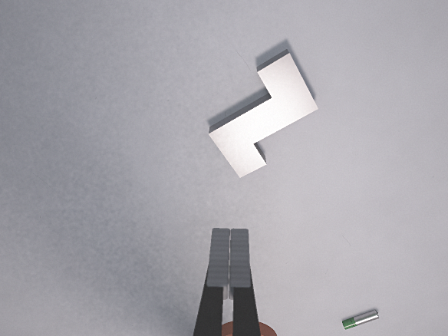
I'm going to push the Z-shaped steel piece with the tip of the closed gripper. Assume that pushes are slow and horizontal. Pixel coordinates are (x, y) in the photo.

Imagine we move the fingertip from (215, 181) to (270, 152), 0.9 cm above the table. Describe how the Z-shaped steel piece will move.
It slides, and turns counterclockwise by about 25° (seen from above).
